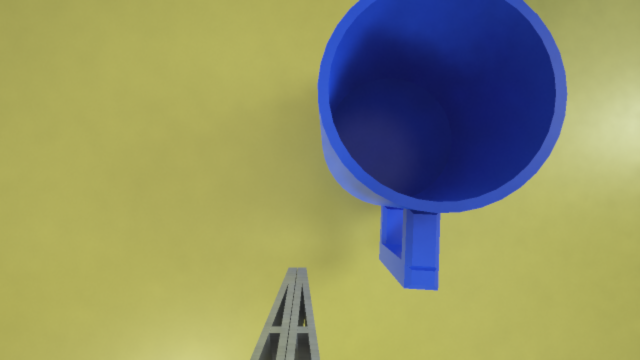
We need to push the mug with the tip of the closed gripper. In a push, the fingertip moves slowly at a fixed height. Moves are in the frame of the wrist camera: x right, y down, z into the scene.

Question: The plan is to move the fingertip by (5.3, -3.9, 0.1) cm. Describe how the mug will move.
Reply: It slides, and turns counterclockwise by about 25° (seen from above).

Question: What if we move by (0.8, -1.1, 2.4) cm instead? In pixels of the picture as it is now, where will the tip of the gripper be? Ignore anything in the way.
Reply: (322, 239)
